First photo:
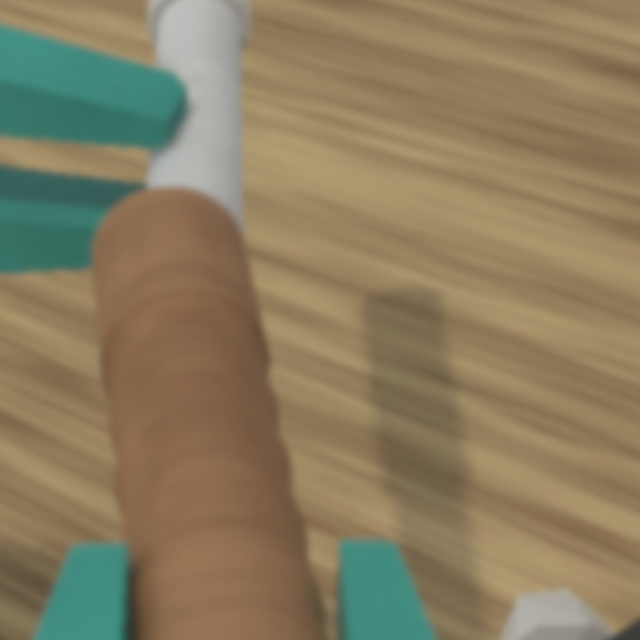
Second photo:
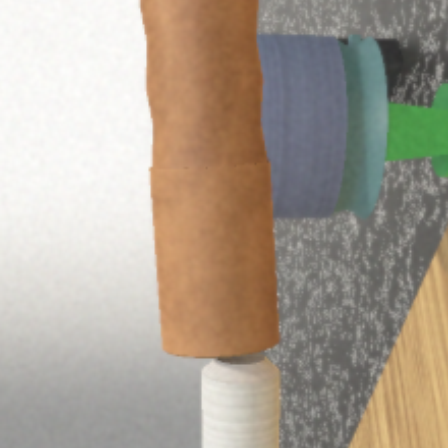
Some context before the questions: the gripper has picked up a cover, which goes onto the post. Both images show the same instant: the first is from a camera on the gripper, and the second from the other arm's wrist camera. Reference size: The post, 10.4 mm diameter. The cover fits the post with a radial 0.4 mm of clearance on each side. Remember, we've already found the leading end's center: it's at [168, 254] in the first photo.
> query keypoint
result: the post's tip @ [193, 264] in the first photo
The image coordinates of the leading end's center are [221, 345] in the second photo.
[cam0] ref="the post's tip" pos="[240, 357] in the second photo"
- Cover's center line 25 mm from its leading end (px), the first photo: [186, 373]
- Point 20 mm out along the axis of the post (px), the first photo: [190, 368]
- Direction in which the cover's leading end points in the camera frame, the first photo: [-0.12, -0.44, 0.89]
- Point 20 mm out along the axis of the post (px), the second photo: [240, 208]
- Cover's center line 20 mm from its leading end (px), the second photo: [211, 192]
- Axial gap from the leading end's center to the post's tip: 2.4 mm
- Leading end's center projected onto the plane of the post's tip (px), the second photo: [221, 362]
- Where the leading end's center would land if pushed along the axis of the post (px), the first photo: [168, 242]
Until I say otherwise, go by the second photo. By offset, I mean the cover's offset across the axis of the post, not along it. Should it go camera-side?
No.
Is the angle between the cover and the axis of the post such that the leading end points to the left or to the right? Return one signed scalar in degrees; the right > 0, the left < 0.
+3
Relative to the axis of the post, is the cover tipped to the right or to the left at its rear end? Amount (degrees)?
3 degrees left
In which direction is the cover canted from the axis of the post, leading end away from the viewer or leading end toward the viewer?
Toward
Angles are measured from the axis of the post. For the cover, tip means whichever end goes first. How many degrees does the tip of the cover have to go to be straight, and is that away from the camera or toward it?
5°, away from the camera
